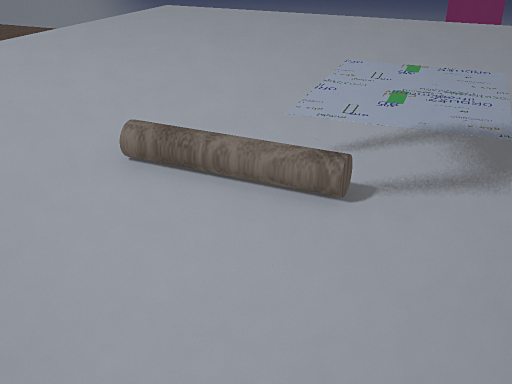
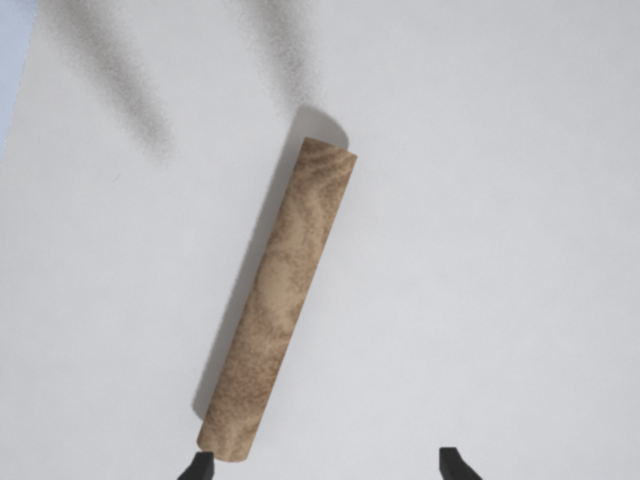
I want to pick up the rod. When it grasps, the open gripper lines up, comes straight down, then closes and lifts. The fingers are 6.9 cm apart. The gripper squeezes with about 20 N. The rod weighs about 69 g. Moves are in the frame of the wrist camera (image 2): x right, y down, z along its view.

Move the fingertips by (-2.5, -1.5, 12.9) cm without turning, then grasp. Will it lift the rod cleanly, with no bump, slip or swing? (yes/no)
yes

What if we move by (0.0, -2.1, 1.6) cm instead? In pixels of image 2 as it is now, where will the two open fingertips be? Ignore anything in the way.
(223, 380) and (428, 376)

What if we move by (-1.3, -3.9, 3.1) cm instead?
(194, 320) and (383, 317)
